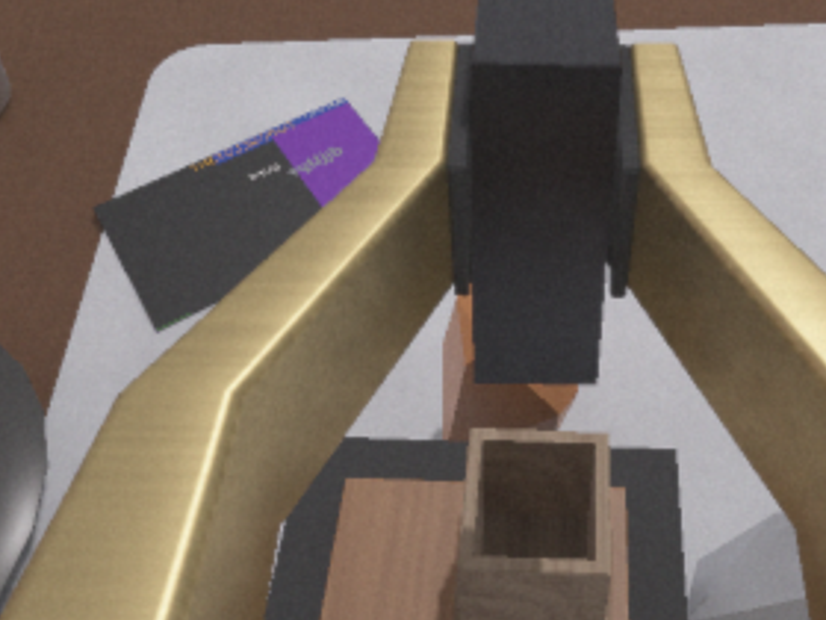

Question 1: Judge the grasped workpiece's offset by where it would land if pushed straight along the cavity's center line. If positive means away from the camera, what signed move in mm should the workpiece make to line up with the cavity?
-3.7 mm
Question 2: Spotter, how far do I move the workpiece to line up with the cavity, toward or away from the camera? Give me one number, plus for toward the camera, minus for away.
+3.7 mm
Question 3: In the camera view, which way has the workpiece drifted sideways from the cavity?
To the left
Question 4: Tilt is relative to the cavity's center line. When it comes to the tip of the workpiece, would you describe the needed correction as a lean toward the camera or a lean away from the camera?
Away
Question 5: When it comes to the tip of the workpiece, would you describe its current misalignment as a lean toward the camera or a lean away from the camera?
Toward
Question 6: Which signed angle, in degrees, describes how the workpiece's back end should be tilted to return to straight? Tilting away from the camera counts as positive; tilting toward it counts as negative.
-9°
